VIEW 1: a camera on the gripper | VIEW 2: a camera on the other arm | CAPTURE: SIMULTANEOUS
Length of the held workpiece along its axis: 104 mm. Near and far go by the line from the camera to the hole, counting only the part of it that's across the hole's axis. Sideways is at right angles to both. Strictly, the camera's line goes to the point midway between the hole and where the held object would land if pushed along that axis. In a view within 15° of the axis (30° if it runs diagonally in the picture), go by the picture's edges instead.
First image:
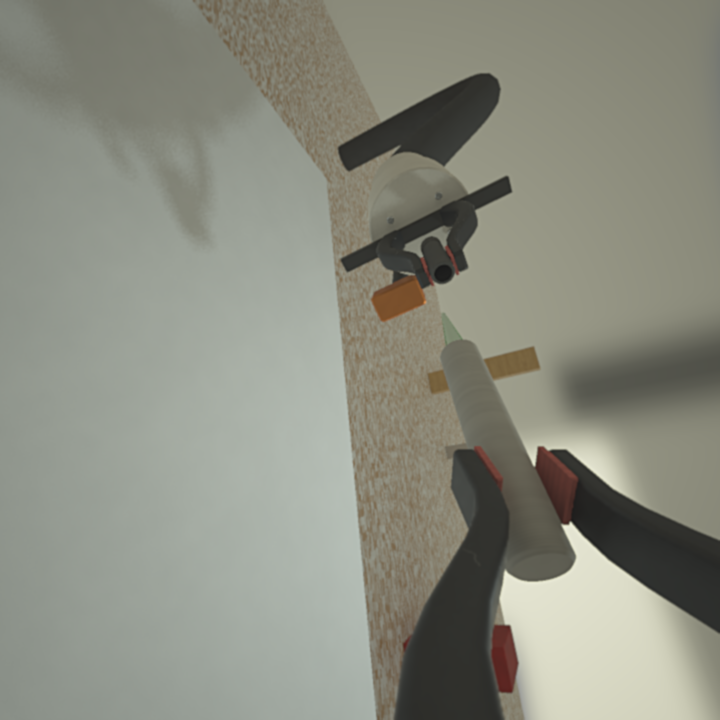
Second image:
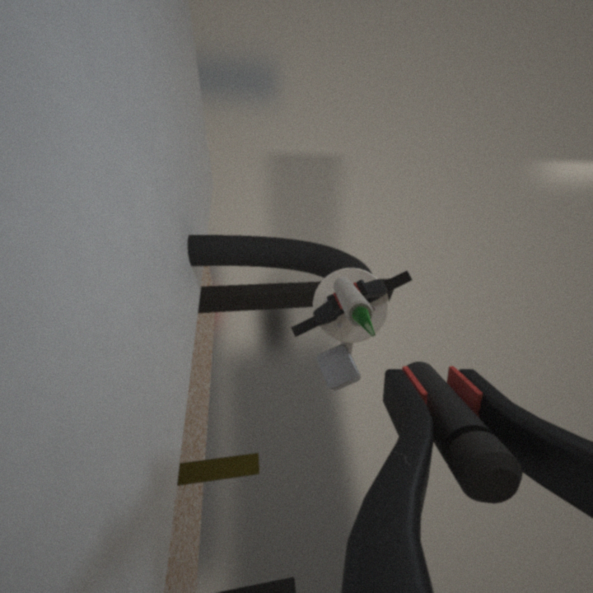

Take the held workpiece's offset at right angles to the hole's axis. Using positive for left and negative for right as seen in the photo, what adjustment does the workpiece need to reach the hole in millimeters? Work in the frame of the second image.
-4.0 mm
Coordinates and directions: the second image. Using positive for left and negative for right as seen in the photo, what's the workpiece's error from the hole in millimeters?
+4.0 mm
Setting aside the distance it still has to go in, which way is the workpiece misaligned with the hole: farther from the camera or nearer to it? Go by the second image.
Nearer
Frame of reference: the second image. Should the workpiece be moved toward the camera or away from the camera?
away from the camera
